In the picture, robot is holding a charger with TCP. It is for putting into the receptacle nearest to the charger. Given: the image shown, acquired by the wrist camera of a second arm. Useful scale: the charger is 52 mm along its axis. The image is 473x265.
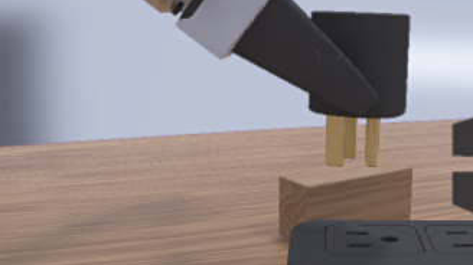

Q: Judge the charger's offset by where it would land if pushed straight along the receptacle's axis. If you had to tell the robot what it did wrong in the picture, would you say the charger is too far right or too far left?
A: I'd say it's too far left.
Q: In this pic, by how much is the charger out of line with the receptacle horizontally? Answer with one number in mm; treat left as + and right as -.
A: +6.9 mm
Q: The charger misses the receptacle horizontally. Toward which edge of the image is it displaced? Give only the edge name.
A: left
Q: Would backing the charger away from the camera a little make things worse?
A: Yes
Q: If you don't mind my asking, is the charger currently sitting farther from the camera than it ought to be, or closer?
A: farther
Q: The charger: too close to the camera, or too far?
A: Too far
